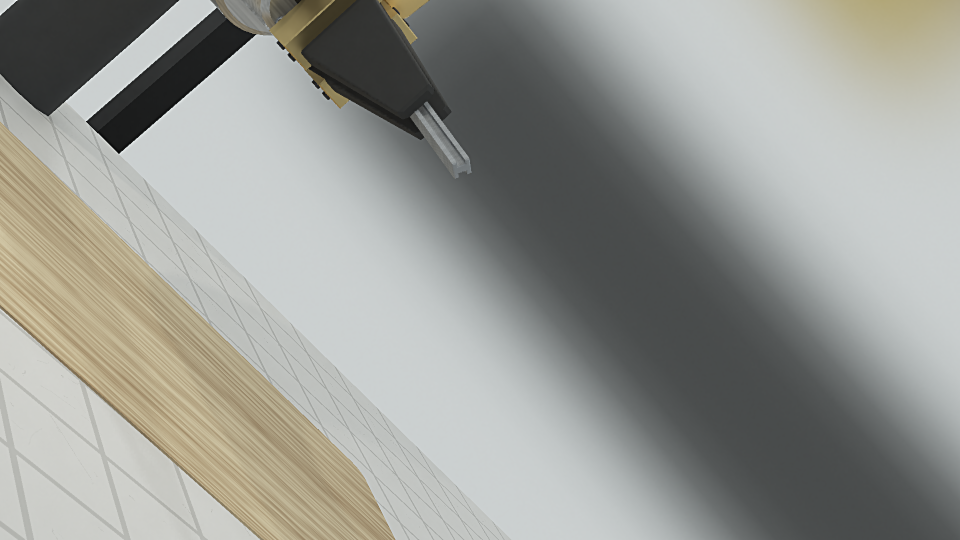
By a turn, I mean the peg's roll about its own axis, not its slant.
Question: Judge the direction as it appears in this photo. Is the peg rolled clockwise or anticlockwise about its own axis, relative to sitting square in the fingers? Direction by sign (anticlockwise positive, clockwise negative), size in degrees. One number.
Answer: -25
